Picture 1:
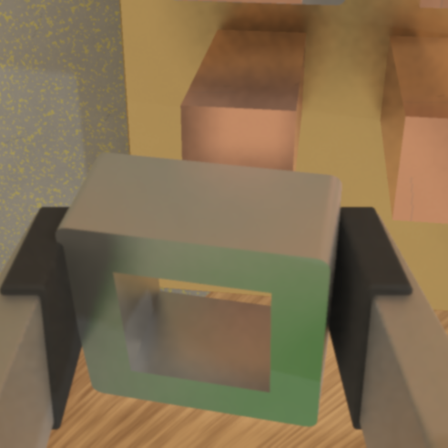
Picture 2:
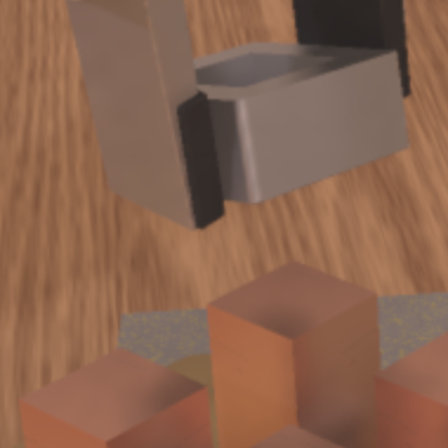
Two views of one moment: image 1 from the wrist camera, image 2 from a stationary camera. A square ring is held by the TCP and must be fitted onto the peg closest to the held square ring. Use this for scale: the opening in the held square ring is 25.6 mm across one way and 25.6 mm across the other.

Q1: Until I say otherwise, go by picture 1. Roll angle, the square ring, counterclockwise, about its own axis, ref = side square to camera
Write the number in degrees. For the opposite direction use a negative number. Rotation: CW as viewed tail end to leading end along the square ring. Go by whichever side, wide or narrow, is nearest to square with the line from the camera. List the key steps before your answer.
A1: Across its leading end, its midline runs from (111, 239) to (334, 267)
Square to the camera, that would run from (111, 220) to (329, 286)
So it's rolled about 14° counterclockwise
Answer: 14
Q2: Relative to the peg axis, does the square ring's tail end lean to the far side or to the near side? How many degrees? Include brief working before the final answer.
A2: If it were straight, the square ring would be seen about 34° from end-on
It's seen about 46° from end-on
Its tail end leans 46 - 34 = 12° to the far side, so its leading end points to the near side
Answer: 12° to the far side
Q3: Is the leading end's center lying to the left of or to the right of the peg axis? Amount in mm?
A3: 1.3 mm right
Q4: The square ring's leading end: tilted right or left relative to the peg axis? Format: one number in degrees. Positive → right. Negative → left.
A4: 2
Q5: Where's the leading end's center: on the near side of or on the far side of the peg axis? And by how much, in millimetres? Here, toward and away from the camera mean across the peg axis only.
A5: 5.5 mm to the far side
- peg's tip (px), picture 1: (237, 160)
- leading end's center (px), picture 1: (219, 253)
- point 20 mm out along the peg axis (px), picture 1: (225, 205)
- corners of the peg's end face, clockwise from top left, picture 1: (180, 105), (296, 111), (290, 213), (183, 206)
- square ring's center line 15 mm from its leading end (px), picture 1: (201, 312)
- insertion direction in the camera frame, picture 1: [0.15, -0.48, 0.86]
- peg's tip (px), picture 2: (292, 298)
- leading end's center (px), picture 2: (263, 166)
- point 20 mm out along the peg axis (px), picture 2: (286, 211)
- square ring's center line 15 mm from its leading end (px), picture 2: (251, 94)
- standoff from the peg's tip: 28.3 mm
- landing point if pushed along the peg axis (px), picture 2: (272, 290)
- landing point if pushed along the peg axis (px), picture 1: (237, 183)
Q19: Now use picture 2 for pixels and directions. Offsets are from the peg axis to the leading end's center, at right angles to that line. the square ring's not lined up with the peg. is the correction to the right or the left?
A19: to the right
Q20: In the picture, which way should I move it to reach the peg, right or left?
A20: right
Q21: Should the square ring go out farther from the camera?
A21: No
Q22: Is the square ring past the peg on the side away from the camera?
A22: Yes
